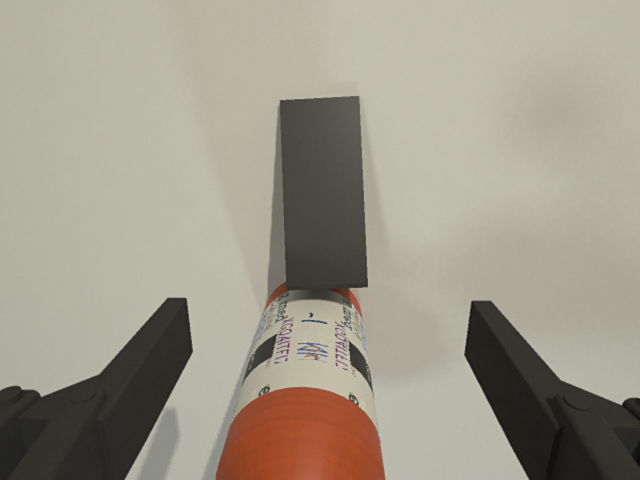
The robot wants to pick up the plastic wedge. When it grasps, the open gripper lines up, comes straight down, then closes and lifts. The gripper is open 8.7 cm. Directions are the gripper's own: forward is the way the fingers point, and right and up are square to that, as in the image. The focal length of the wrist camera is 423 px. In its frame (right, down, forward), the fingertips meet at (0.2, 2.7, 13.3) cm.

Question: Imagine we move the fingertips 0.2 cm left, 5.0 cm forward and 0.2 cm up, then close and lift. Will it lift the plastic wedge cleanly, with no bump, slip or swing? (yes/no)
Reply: no

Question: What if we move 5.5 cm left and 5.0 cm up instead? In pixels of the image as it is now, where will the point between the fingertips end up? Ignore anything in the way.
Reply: (132, 167)

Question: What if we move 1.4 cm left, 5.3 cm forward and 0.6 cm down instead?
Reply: (296, 275)
